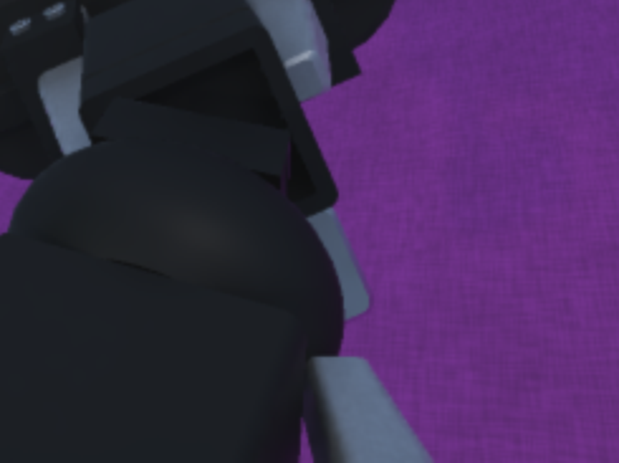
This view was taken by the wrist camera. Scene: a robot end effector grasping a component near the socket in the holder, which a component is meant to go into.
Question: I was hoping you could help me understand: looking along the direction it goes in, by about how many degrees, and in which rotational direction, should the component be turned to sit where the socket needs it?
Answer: 25° counterclockwise
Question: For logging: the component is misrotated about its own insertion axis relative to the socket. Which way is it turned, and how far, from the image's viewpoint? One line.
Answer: clockwise 25 degrees
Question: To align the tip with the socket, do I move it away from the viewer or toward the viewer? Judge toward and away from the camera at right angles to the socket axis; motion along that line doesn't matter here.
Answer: toward
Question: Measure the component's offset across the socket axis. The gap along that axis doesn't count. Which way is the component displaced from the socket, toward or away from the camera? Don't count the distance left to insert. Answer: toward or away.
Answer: away
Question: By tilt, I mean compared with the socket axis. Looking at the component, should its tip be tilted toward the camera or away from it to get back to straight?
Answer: away
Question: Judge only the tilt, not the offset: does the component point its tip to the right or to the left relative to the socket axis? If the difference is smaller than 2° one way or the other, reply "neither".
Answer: right
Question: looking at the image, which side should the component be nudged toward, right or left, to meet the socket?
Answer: right
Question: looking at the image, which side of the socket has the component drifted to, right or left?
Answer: left
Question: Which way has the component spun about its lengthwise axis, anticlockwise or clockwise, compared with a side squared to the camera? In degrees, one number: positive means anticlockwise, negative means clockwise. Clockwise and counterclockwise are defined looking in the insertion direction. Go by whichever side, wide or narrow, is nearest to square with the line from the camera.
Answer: 16
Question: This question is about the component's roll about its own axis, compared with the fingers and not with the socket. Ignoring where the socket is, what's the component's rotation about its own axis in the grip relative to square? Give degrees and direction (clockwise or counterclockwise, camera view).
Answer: 3° counterclockwise
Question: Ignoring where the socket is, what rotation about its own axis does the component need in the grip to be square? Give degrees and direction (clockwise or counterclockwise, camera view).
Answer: 3° clockwise
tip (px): [200, 185]
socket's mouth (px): [209, 154]
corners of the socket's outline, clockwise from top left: [100, 114], [253, 47], [317, 192], [167, 259]
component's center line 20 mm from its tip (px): [159, 294]
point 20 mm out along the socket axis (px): [232, 230]
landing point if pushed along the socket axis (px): [194, 162]
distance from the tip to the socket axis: 2.8 mm
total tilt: 24°
